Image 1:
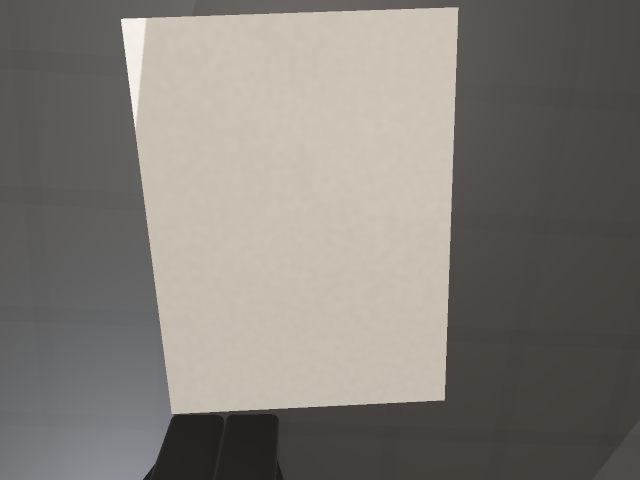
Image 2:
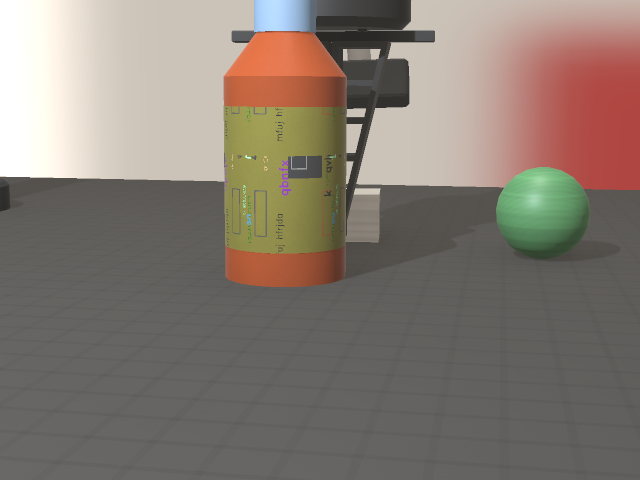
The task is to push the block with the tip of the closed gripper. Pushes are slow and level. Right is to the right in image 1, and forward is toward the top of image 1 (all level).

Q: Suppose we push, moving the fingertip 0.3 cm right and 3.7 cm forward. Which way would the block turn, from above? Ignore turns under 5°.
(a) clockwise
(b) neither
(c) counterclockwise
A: a
